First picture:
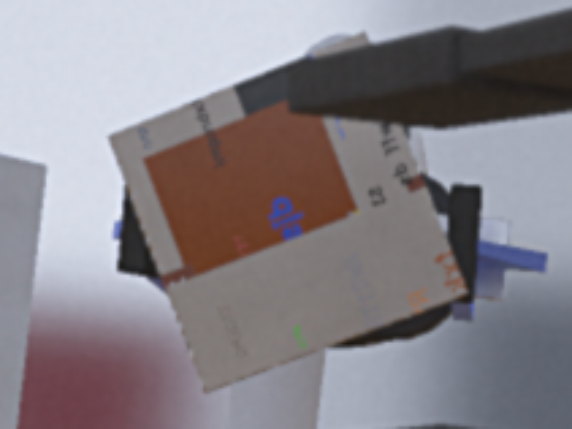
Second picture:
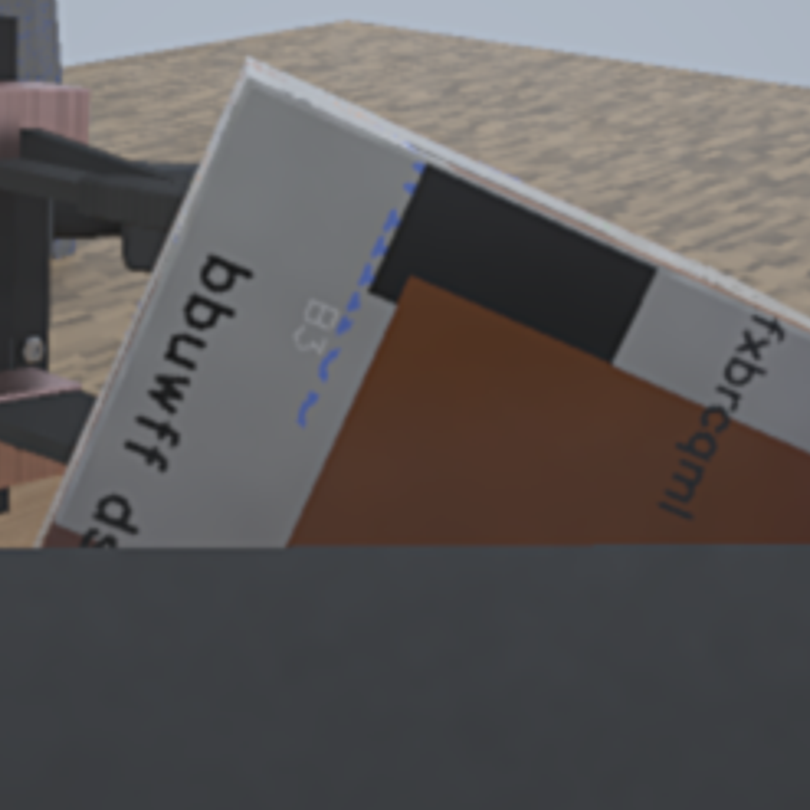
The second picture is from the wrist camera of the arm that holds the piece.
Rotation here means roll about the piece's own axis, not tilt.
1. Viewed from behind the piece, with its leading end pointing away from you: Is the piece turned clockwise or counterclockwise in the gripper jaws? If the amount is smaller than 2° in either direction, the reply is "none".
Clockwise
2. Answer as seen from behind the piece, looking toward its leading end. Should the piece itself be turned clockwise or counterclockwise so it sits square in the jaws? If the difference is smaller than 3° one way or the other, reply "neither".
Counterclockwise
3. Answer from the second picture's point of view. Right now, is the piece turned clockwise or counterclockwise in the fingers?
Clockwise
